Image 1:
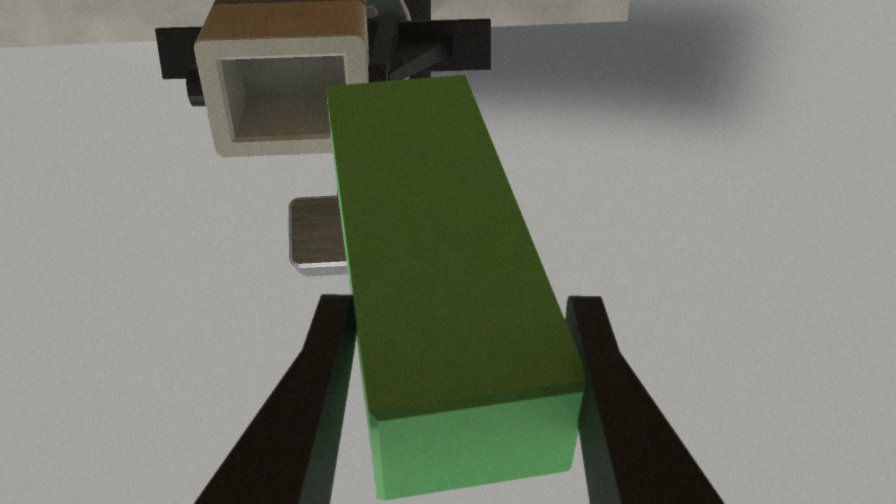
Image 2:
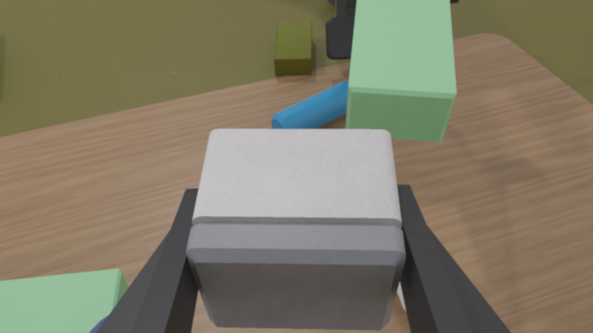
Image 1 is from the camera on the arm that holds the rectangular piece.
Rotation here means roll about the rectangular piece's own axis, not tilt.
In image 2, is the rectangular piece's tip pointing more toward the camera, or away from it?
Toward
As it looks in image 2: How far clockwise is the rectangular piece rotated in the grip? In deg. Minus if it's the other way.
-1.0
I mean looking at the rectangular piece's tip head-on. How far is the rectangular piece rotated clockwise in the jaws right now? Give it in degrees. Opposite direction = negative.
-1.0
